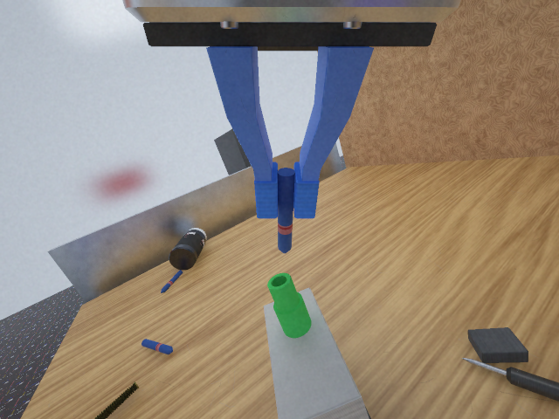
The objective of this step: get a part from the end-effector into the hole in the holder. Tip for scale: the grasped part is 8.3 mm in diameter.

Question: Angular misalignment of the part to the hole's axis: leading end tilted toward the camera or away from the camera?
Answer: away
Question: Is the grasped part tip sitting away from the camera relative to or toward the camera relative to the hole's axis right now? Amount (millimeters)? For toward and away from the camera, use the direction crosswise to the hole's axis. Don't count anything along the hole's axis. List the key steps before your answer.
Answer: Leading end at (284, 252), hole at (279, 280)
Gap along the axis ≈ 11.8 mm
Pushed straight in, it lands at (290, 267)
Its miss has a component of 7.2 px away from the camera
Scale that way ≈ 0.91 px/mm
Offset = 7.2 / 0.91 = 7.9 mm
=> away, 7.9 mm
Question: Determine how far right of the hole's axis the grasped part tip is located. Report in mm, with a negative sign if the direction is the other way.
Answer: 9.5
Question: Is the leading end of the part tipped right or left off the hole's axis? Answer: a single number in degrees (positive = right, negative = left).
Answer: -14
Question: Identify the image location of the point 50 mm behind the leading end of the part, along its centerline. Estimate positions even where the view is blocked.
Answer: (286, 183)
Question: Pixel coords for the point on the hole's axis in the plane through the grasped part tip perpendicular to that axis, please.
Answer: (272, 264)
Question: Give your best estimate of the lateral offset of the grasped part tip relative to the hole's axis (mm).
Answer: 12.3 mm
